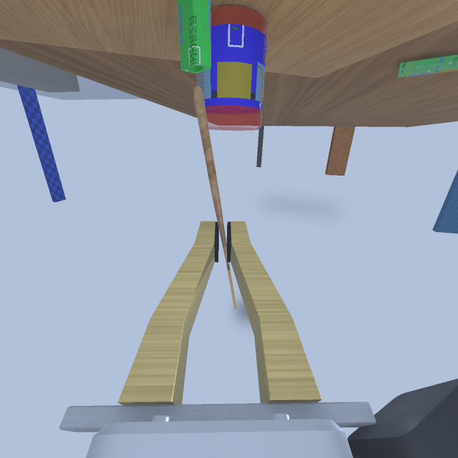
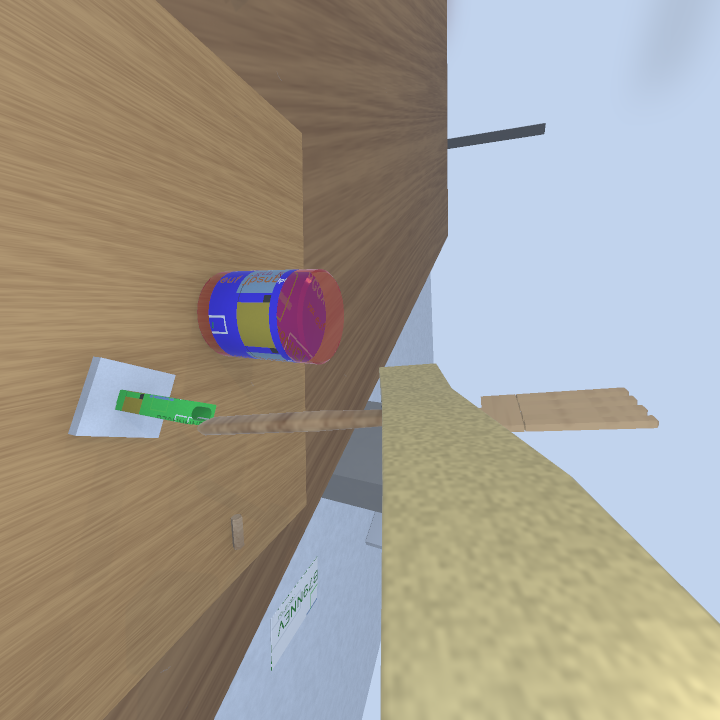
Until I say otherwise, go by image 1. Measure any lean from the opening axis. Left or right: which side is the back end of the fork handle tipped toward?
Right

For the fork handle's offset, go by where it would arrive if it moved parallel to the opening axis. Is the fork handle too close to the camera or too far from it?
Too close

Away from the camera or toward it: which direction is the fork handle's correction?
Away from the camera.

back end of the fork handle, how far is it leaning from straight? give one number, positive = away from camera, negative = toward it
+4.0°

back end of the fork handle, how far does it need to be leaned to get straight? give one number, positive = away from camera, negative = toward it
-4.0°

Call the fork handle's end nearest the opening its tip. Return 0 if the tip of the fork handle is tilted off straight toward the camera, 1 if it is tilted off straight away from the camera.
0
